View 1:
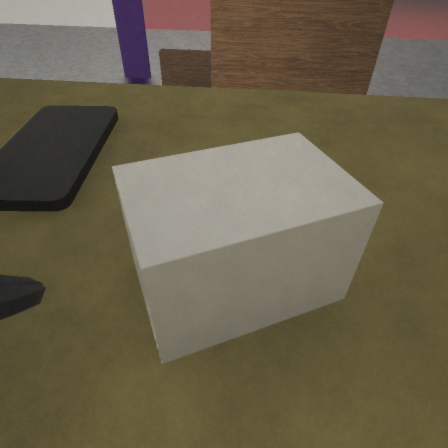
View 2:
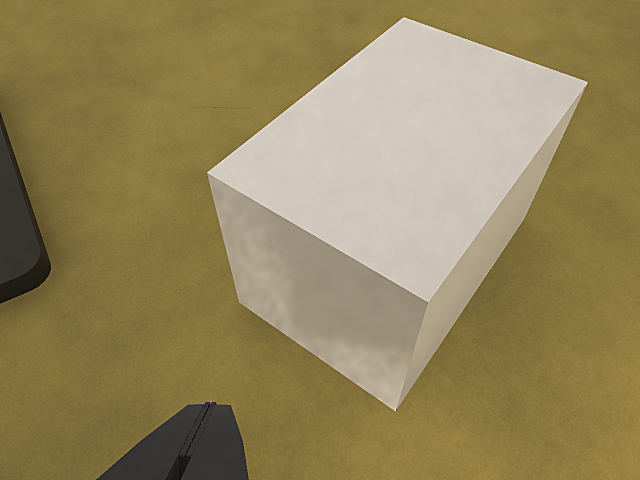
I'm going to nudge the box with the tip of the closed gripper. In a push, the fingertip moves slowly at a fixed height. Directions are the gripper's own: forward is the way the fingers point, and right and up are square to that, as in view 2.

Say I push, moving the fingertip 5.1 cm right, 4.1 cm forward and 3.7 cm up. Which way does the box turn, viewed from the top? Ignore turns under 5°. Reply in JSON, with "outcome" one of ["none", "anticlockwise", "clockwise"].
{"outcome": "anticlockwise"}

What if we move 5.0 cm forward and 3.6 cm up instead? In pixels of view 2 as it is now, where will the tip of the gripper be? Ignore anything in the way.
[242, 239]

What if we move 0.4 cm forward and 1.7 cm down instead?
[217, 467]
